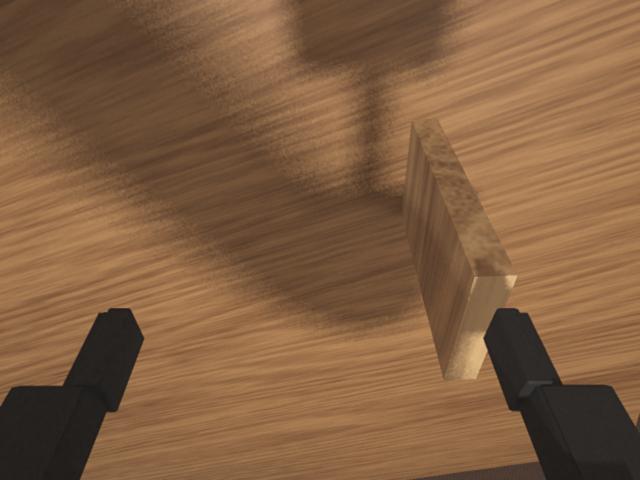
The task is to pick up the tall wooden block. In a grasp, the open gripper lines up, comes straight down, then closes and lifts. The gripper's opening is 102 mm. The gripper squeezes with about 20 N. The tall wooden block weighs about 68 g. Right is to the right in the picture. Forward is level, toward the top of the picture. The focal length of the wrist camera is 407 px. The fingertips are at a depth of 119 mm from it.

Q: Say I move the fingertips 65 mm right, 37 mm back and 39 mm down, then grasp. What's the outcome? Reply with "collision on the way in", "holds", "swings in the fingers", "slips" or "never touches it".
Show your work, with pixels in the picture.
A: Open fingertips: (347, 300) and (586, 300)
Their height above the table: 101 mm
Way in: clear.
The fingers overlap it by 18 mm from their tips.
Width at the pads: 14 mm
Once gripped, the pads press on it head-on.
Weight: about 68 g
Center of mass: (440, 234), 1 mm horizontally from the middle of where it's gripped
The pads can hold that.
Answer: holds

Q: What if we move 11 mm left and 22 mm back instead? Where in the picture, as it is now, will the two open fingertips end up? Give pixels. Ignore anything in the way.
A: (123, 364) and (435, 364)

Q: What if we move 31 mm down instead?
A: (166, 251) and (459, 251)

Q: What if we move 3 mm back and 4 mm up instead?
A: (136, 341) and (491, 340)

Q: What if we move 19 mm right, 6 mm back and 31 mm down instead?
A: (224, 261) and (509, 262)
